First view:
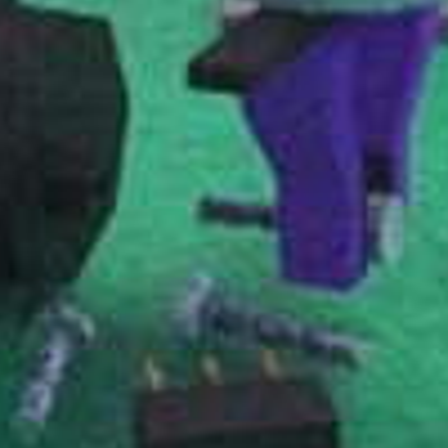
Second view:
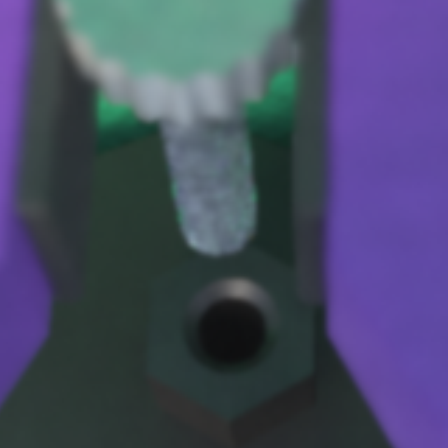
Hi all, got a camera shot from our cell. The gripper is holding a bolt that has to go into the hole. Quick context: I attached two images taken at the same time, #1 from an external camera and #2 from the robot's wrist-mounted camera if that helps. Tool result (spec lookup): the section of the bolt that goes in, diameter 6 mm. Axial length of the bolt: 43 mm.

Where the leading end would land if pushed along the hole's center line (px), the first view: (103, 193)
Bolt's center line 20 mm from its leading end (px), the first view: (289, 219)
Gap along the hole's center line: 23.3 mm
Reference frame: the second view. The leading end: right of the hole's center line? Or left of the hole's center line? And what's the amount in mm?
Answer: 0.5 mm right
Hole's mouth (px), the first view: (103, 188)
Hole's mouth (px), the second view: (231, 326)
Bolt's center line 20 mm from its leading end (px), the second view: (203, 123)
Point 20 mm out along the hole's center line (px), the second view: (217, 247)
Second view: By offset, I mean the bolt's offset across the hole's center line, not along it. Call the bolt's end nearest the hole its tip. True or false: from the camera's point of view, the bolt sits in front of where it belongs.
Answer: False
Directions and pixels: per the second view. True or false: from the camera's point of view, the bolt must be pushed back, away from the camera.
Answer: False
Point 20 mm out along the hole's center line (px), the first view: (188, 201)
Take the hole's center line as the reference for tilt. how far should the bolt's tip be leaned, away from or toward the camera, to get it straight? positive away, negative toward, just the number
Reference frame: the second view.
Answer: -2°
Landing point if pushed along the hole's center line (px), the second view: (234, 314)
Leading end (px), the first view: (202, 208)
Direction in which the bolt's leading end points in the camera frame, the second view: [-0.01, 0.46, 0.89]
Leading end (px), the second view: (218, 220)
